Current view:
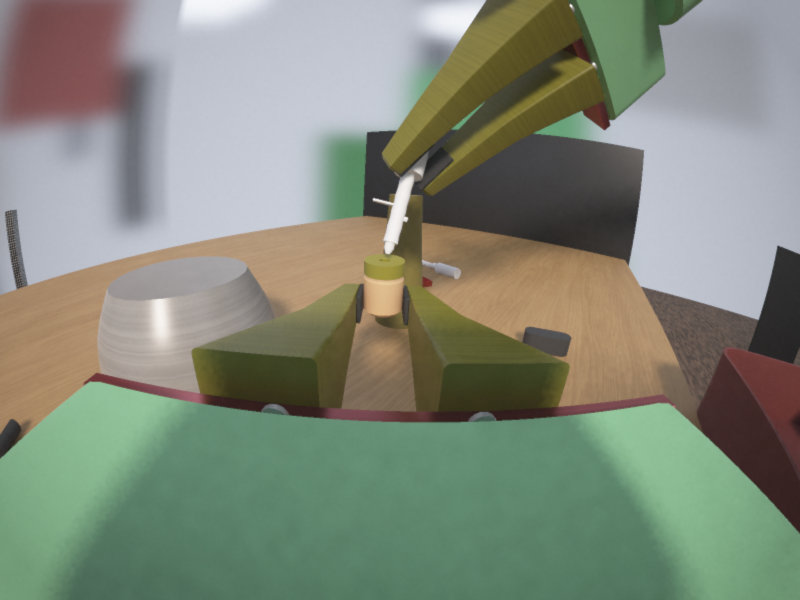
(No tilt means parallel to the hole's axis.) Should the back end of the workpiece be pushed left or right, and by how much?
Left, 12°
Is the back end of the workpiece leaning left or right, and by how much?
Right, 12°
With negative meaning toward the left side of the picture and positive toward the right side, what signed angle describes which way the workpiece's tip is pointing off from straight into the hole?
-12°
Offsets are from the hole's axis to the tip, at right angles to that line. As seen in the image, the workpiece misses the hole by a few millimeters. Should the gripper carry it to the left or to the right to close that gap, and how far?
To the left, 1.0 mm
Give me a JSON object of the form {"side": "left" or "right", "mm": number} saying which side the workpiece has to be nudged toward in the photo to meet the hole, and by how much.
{"side": "left", "mm": 1.0}
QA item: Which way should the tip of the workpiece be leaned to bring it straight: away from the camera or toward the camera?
The tip should be leaned 26° away from the camera.
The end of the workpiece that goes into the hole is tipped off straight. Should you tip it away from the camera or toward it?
away
